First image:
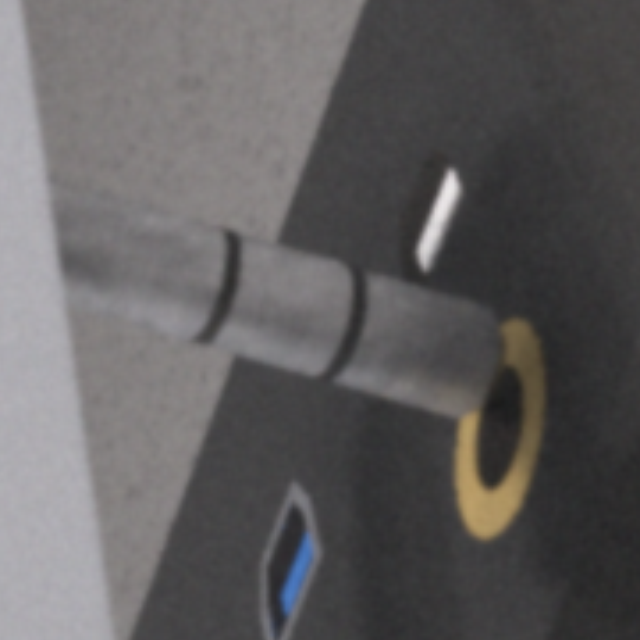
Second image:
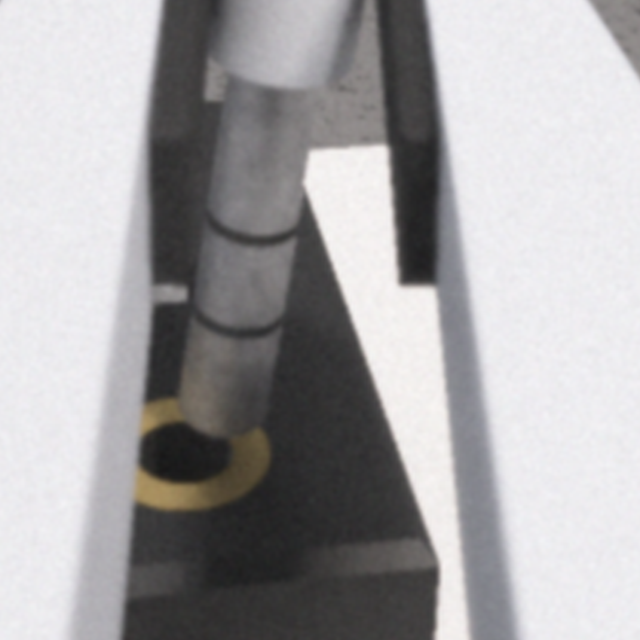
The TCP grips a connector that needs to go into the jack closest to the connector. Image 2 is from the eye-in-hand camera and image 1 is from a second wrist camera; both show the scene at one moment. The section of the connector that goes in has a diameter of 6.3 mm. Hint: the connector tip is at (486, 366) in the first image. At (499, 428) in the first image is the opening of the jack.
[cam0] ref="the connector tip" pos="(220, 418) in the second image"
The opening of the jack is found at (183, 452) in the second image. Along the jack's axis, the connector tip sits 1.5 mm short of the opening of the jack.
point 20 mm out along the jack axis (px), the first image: (158, 357)
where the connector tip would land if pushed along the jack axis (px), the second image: (220, 435)
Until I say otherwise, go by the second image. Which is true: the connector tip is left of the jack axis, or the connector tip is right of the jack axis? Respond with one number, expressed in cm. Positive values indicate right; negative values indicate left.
0.26
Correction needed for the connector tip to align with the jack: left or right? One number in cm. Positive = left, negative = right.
0.26
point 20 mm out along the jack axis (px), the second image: (189, 206)
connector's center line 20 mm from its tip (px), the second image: (258, 177)
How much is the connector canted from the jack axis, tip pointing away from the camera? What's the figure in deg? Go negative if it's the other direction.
1
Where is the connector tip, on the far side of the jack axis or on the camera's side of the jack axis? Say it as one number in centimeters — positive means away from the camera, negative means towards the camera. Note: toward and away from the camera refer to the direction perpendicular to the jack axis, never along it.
0.19
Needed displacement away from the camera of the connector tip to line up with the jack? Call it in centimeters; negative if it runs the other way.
-0.19
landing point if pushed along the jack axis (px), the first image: (511, 371)
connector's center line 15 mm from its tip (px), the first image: (242, 294)
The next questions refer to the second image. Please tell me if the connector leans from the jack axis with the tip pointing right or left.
left
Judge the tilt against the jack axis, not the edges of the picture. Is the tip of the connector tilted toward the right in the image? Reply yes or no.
no
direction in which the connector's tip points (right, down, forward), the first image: [0.93, 0.29, 0.23]
